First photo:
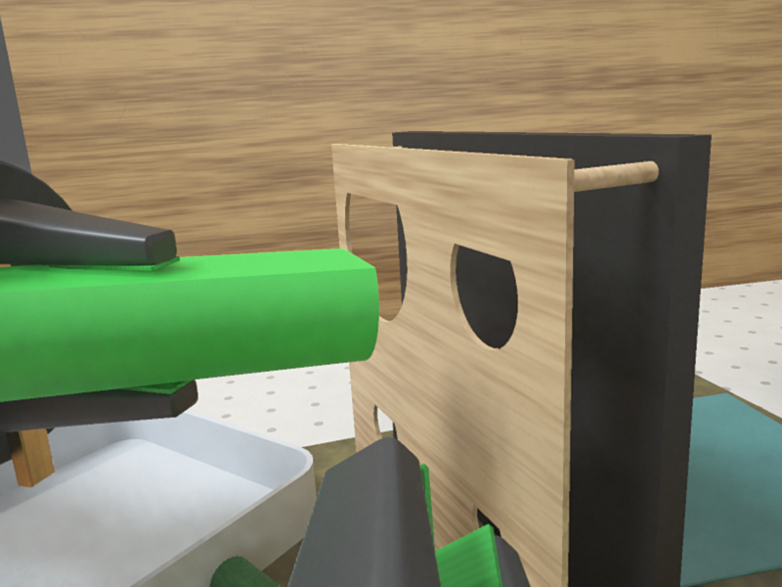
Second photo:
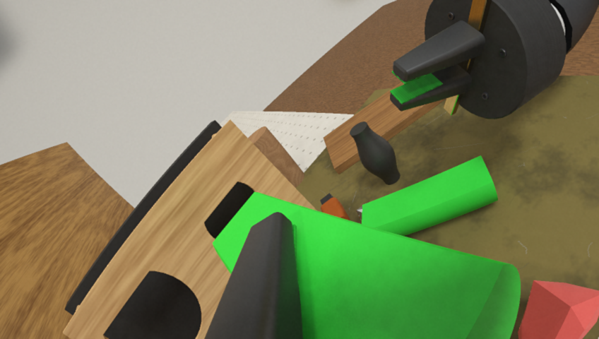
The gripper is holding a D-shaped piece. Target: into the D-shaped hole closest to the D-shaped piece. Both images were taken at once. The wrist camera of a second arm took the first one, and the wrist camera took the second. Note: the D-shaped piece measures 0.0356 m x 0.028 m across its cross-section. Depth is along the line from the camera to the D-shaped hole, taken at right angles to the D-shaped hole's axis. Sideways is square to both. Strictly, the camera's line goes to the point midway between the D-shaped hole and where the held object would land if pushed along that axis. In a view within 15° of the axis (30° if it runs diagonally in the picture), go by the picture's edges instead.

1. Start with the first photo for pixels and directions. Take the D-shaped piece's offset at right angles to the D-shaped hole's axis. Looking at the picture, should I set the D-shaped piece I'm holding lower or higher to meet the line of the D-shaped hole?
lower
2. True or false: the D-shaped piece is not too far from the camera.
False
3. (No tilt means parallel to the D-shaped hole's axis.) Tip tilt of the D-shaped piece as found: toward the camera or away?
As found, the tip is tilted 3° toward the camera.
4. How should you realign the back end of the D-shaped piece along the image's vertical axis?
Tilt it down
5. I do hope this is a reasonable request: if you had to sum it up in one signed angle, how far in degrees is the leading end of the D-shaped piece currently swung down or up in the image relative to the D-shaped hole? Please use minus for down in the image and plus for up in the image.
-5°
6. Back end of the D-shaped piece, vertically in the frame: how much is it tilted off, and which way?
5°, up
